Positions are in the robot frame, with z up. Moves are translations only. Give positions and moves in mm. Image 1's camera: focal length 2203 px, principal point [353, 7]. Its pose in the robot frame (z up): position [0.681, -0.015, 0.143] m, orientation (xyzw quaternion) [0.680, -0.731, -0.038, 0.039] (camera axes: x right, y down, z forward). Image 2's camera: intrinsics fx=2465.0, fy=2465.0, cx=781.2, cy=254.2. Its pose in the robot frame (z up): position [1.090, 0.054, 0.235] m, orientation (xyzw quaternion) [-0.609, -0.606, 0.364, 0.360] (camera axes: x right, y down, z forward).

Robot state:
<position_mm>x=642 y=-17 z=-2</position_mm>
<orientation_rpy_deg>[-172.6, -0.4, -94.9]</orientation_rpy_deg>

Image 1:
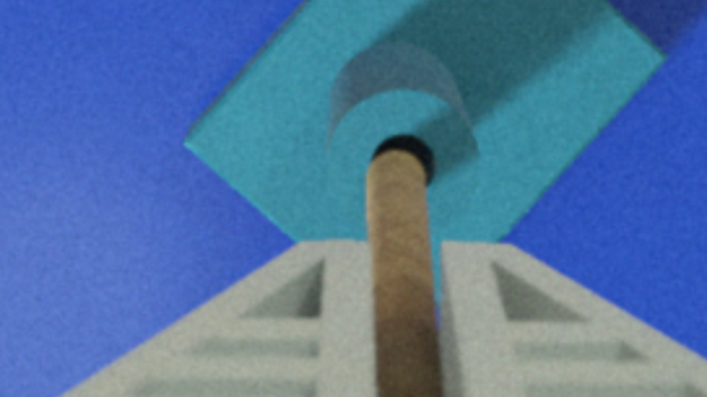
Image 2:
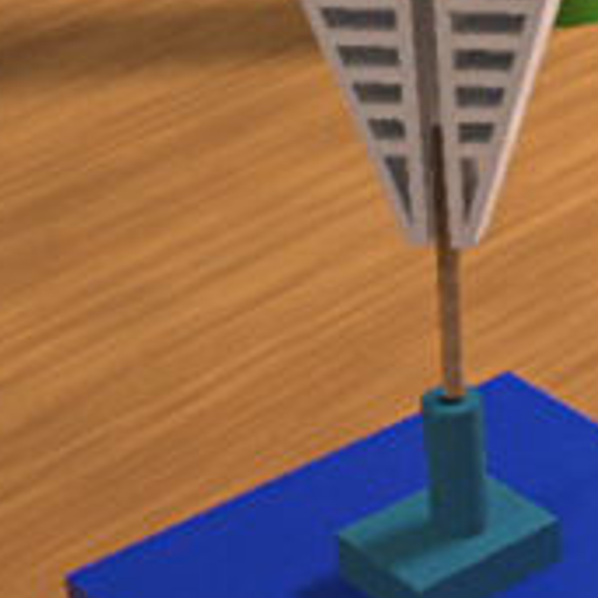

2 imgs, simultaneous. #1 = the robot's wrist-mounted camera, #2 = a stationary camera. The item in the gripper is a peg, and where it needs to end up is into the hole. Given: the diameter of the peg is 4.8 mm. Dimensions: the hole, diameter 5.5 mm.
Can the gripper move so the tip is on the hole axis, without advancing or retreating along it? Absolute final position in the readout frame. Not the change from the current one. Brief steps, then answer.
Now at x=642 y=-17 z=-2
Move by x=1 y=-1 z=0
x: 642 + 1 = 643
y: -17 - 1 = -18
z: -2 + 0 = -2
Final answer: x=643 y=-18 z=-2
